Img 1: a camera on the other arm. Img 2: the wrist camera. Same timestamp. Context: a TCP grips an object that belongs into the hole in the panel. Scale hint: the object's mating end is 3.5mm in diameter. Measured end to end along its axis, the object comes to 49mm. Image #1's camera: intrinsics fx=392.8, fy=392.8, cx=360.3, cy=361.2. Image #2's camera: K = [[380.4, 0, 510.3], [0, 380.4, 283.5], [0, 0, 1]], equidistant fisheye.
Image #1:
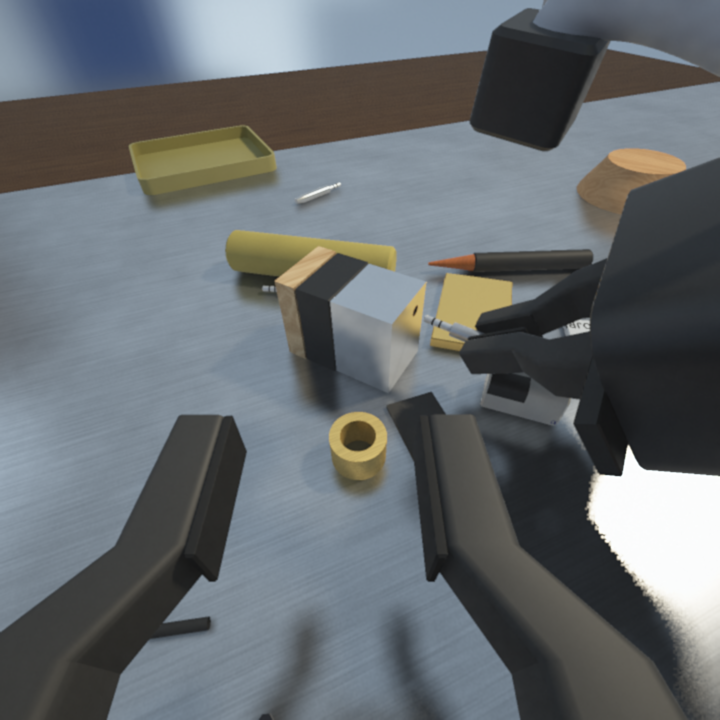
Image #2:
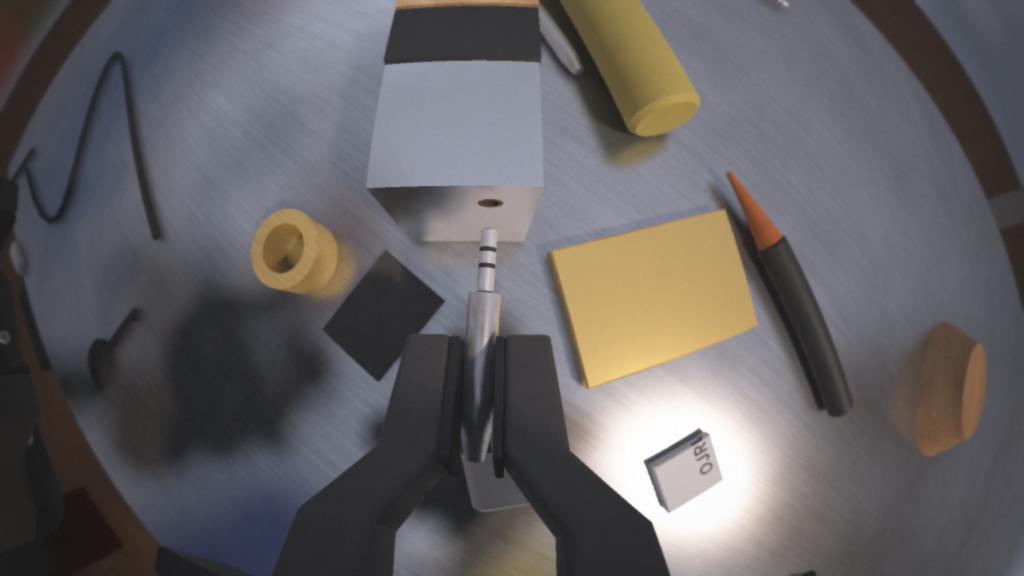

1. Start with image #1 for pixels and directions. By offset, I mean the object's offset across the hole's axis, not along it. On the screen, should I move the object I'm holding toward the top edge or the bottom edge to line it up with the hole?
top
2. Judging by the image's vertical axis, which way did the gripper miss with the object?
Down
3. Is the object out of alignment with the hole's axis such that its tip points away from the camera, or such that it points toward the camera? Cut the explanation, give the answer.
away
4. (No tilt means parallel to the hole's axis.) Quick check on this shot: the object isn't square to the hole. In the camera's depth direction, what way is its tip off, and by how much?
Away from the camera, 3°
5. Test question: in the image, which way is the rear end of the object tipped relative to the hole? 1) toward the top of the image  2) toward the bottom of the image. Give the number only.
2
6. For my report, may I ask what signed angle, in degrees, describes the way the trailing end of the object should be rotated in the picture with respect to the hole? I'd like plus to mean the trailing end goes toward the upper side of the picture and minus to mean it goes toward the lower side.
+2°
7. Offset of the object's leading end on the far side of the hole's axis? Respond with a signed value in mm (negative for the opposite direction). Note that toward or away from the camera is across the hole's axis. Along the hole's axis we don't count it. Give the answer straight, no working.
1
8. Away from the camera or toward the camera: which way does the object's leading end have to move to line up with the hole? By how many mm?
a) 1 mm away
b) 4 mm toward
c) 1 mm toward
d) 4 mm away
c
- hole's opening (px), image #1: (415, 310)
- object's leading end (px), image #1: (424, 318)
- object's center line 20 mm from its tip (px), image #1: (464, 334)
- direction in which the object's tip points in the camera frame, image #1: [-0.83, -0.40, 0.40]
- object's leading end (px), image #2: (489, 228)
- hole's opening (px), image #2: (490, 203)
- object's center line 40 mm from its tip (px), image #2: (476, 417)
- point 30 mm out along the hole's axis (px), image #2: (489, 347)
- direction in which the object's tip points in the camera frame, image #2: [0.06, -0.99, 0.12]
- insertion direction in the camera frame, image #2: [0.00, -0.99, 0.12]
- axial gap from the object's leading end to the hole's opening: 5 mm
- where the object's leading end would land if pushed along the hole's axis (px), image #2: (489, 206)
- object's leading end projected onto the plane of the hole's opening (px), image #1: (414, 314)
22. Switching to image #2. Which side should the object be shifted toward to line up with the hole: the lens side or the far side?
the lens side
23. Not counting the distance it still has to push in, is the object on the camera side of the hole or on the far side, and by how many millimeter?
On the far side, 2 mm.
